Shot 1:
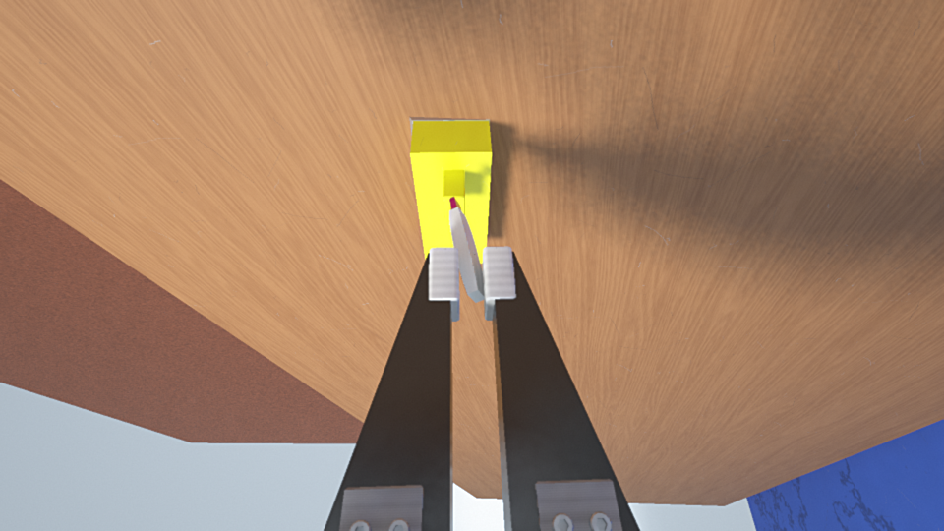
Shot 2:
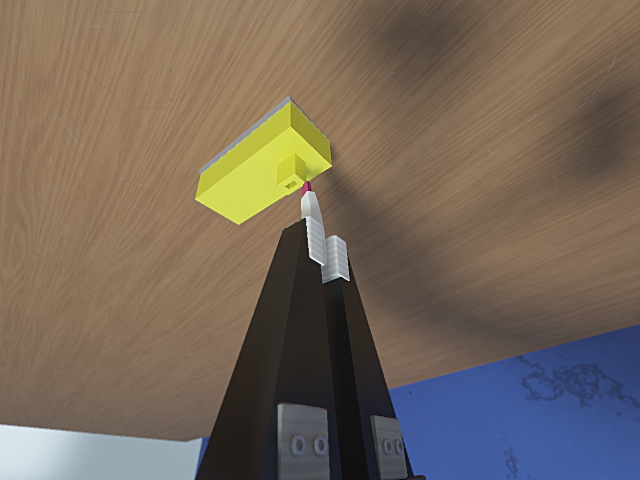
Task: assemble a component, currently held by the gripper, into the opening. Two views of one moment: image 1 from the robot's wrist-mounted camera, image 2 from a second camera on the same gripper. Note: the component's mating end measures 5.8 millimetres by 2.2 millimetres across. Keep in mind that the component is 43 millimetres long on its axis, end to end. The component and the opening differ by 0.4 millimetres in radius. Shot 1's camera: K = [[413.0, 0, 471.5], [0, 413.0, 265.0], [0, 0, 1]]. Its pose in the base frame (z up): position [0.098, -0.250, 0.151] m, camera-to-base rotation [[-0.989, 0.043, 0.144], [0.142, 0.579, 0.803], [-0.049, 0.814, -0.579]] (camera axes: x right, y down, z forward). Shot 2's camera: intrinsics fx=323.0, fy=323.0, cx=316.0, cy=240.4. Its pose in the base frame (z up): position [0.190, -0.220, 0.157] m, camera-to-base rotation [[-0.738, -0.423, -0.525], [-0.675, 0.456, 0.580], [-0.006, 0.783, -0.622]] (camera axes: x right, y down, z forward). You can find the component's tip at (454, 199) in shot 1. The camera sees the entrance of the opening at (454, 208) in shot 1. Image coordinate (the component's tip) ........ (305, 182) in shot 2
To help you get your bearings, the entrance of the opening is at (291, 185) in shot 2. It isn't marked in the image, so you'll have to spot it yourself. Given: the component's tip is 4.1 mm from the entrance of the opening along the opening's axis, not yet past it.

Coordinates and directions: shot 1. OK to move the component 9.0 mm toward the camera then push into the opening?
Not yet. That move goes the wrong way. Tilt the component's rear end 9.2° left, pivoting on its leading end. Turn it 24.8° clockwise, as seen from its rear end. Move the component 9.0 mm away from the camera. Then push it straight in.
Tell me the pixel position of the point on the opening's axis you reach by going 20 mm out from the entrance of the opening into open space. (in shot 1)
(454, 247)
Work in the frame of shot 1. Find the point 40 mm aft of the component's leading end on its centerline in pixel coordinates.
(474, 288)
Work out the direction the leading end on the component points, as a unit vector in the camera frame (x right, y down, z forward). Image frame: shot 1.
[-0.19, -0.80, 0.57]
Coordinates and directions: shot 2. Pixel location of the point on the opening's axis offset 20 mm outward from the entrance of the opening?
(291, 217)
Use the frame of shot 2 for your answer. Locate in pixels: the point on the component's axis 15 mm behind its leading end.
(310, 209)
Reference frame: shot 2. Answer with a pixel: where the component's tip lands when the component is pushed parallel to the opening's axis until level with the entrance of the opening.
(305, 176)
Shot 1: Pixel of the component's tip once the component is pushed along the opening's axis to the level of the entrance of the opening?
(454, 191)
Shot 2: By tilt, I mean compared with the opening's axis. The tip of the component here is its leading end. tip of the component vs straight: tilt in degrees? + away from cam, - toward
-7.0°
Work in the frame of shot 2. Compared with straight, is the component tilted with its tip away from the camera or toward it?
It's tilted with its tip toward the camera.
